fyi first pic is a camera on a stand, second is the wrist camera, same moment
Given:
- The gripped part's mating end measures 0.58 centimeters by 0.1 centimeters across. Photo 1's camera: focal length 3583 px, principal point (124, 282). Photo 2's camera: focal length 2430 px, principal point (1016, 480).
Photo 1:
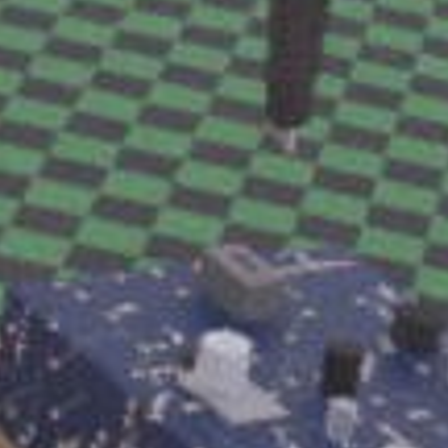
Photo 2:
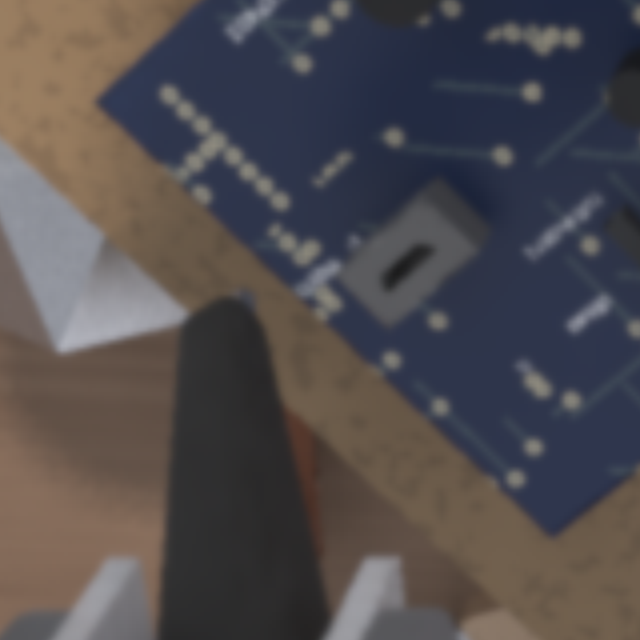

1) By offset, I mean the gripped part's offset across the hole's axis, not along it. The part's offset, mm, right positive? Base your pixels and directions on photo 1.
2.0 mm

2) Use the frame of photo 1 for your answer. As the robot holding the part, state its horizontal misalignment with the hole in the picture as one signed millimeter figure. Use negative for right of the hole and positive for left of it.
-2.0 mm

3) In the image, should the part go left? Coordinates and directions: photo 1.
Yes

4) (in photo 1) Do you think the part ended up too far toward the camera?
No

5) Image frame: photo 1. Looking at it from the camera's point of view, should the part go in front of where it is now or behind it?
front

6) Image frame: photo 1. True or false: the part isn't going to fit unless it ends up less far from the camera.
True

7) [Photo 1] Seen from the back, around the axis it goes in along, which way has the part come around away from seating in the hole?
Clockwise

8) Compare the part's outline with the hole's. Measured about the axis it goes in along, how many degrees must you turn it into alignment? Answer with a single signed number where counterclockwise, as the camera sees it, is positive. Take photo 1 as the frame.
+13 degrees

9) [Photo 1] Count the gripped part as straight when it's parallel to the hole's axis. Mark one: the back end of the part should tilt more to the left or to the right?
right

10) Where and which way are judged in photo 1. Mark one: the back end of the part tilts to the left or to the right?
left

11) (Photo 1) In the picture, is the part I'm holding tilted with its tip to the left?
No

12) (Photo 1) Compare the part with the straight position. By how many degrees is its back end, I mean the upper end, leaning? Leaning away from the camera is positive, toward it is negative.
-18°
